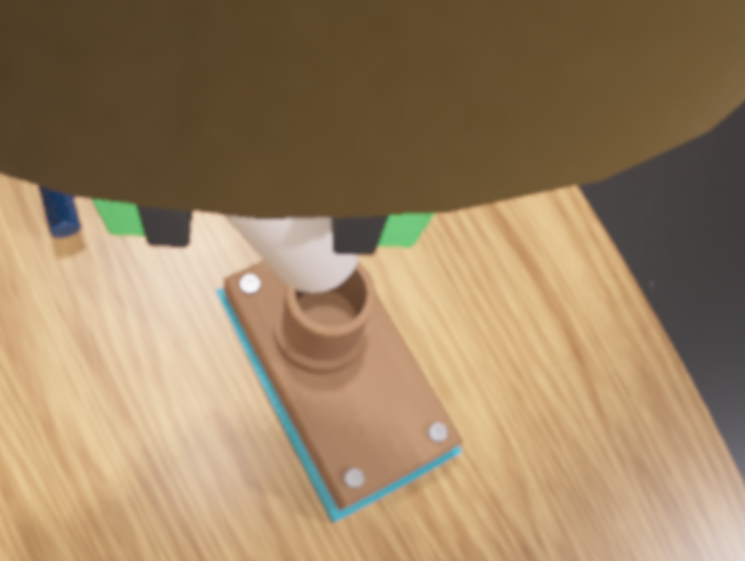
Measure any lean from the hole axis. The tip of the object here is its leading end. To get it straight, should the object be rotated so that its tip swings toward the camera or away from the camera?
Toward the camera
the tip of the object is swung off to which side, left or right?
right
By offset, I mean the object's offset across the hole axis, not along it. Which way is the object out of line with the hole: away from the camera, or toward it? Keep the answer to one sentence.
It is out of line toward the camera.
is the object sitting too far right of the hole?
no
